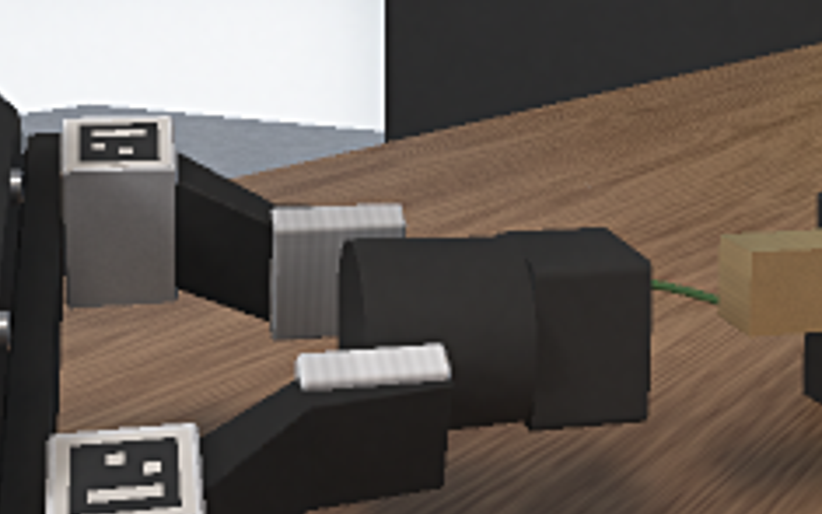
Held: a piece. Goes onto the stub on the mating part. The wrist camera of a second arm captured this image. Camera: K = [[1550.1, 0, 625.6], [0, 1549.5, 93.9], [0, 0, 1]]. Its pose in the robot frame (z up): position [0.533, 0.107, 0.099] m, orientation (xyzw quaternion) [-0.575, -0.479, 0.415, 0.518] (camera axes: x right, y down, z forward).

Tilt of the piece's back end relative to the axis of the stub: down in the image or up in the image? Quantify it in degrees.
0 degrees
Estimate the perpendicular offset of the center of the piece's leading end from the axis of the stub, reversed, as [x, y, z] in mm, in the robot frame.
[-0.1, 0.0, 4.6]
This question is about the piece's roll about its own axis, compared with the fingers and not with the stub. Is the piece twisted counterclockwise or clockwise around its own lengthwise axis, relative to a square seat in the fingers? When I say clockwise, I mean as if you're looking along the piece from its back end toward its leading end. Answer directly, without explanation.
counterclockwise
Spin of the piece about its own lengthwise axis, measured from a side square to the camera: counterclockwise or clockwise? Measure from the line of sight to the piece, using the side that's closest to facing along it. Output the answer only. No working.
clockwise
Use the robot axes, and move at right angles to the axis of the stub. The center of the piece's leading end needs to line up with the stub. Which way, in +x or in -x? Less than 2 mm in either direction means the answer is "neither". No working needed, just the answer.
neither
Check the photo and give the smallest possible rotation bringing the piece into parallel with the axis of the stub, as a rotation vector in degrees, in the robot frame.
[0, 0, 0]
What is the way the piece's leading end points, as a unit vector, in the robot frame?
[-0.12, 0.99, 0.00]
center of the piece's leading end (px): (625, 320)
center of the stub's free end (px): (734, 284)
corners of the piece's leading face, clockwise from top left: (603, 224), (654, 262), (649, 425), (600, 373)
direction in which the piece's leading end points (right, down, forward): [0.95, -0.02, 0.31]
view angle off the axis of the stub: 68 degrees
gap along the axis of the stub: 18 mm
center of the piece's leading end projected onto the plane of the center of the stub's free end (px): (733, 313)
